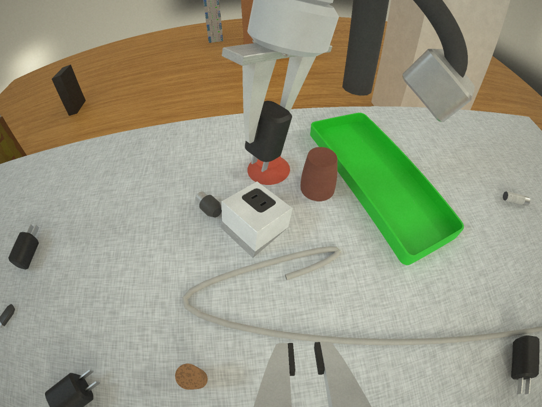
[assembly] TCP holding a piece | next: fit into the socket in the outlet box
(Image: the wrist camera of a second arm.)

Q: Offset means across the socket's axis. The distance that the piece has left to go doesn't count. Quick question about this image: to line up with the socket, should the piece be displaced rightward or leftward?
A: It should be displaced rightward.
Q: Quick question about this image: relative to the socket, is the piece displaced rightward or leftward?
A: It's displaced leftward.
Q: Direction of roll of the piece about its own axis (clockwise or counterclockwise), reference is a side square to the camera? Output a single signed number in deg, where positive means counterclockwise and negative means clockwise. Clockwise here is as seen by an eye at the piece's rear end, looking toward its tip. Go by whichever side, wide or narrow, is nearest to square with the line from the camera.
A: -35
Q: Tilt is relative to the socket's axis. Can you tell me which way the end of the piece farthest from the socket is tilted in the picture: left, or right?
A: Right
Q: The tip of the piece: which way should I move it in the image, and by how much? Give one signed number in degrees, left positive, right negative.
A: -6°
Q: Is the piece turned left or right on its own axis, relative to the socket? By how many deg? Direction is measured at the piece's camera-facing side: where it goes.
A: Right, 4°
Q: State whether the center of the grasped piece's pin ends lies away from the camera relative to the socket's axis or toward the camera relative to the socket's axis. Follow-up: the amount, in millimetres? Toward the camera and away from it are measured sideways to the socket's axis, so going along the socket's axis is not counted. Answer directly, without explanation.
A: Away, 2.3 mm
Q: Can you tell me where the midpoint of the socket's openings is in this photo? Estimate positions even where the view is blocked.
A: (258, 199)
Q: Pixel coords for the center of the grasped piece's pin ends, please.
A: (259, 166)
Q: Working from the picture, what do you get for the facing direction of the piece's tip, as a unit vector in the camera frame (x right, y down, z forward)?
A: [-0.20, 0.65, 0.73]
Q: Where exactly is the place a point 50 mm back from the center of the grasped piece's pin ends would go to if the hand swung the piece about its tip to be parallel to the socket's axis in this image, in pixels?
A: (264, 117)
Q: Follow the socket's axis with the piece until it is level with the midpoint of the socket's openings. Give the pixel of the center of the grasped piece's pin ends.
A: (256, 197)
